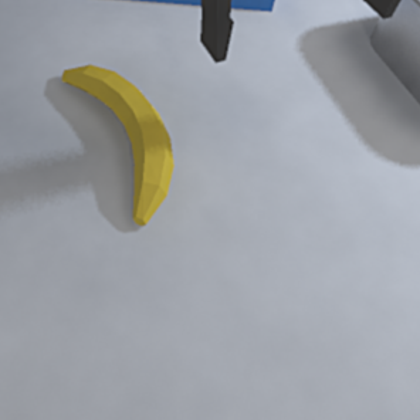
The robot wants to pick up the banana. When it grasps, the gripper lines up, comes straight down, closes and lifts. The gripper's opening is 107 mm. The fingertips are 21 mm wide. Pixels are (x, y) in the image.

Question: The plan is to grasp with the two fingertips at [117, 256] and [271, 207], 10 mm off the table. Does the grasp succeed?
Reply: No
